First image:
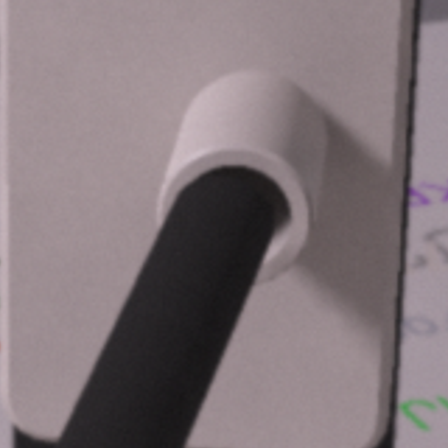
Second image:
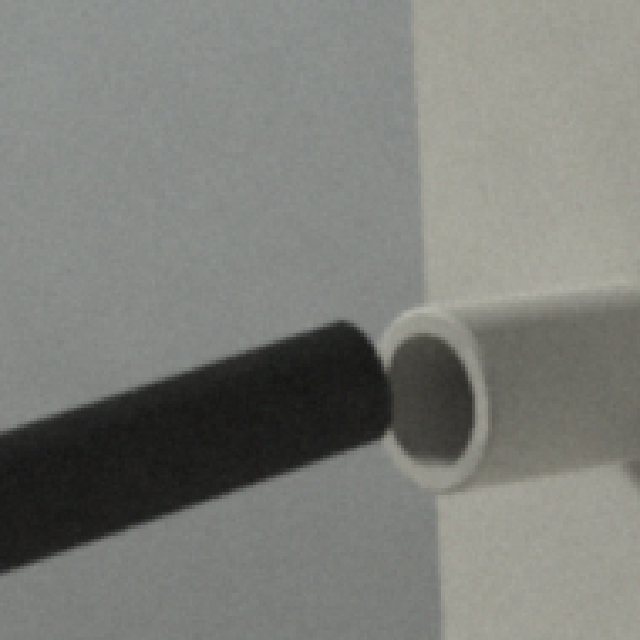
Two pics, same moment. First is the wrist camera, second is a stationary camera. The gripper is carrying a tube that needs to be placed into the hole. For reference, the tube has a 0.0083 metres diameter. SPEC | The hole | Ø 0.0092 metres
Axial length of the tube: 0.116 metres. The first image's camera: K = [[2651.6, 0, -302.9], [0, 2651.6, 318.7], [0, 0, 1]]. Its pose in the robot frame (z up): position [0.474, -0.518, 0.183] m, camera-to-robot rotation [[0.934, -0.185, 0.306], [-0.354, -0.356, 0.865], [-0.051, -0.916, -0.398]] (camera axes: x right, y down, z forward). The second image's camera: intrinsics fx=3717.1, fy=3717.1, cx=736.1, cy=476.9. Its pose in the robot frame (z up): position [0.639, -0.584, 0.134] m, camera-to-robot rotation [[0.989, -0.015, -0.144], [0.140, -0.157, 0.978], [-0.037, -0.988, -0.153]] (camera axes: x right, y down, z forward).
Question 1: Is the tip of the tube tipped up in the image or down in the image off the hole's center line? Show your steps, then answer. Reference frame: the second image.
Tip at [356, 381]
20 mm back along its center line: [91, 472]
If it were straight, that would be at [106, 419]
The difference has a component of 50.2 px down in the image
At about 16.13 px/mm, that's 50.2 / 16.13 = 3.1 mm
Its rear end leans asin(3.1 / 20) = 9° that way, so its tip points up in the image
Answer: up
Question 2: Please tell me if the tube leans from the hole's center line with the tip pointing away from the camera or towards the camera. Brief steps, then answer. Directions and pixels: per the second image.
Tip at [356, 381]
20 mm back along its center line: [91, 472]
If it were straight, that would be at [106, 419]
The difference has a component of 30.7 px away from the camera
At about 9.41 px/mm, that's 30.7 / 9.41 = 3.3 mm
Its rear end leans asin(3.3 / 20) = 9° that way, so its tip points towards the camera
Answer: towards
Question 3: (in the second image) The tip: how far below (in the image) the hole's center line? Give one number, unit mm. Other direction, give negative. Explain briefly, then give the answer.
Tip at [356, 381], hole at [429, 401]
Gap along the axis ≈ 5.8 mm
Pushed straight in, it lands at [423, 371]
Its miss has a component of 31.1 px up in the image
Scale that way ≈ 15.04 px/mm
Offset = 31.1 / 15.04 = 2.1 mm
Answer: -2.1
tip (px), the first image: [223, 220]
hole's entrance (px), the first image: [234, 217]
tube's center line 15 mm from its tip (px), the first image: [176, 323]
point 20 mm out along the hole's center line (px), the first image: [210, 314]
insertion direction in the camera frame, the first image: [0.27, -0.40, 0.88]
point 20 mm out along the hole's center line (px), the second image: [188, 440]
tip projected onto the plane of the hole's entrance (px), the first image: [229, 194]
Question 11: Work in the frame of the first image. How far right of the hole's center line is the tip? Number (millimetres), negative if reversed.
-0.8
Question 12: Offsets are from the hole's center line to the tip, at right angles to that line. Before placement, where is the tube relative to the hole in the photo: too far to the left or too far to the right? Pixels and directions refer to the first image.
It's too far to the left.
